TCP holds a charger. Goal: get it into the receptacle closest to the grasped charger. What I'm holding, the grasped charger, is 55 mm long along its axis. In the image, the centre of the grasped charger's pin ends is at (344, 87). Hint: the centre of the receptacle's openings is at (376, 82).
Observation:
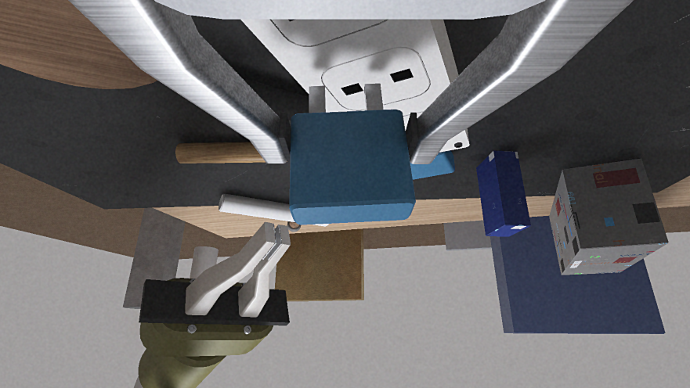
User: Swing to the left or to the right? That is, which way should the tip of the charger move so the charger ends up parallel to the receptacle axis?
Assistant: Right

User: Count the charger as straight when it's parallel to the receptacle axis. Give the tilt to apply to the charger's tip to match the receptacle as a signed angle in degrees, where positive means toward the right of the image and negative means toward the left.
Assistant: +3°

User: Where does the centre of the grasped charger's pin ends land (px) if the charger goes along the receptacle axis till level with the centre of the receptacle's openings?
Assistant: (344, 75)

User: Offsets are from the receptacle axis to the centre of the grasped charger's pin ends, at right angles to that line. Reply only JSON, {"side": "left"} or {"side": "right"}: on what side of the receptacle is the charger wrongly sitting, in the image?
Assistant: {"side": "left"}

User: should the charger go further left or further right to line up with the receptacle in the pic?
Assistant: further right

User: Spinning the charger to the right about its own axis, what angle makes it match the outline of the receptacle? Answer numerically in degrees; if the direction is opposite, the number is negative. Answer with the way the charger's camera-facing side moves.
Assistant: -24

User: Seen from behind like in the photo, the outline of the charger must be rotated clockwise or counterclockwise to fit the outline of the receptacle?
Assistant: counterclockwise

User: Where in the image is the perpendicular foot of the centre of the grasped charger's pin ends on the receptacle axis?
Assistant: (376, 94)

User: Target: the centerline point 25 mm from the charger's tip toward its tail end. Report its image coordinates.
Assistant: (347, 139)

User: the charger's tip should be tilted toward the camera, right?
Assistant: yes

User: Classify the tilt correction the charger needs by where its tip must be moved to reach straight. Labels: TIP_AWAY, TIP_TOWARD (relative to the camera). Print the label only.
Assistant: TIP_TOWARD

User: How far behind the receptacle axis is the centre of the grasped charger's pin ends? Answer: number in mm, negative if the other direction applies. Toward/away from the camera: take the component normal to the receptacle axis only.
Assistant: -5

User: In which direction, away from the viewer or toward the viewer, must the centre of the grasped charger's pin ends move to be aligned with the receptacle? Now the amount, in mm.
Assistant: Away, 5 mm
